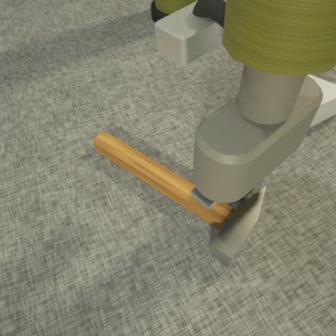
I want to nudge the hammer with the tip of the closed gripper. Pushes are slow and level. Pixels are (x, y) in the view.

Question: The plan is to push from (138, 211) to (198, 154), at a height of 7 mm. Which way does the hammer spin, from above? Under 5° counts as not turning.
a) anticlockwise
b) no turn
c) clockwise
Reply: c
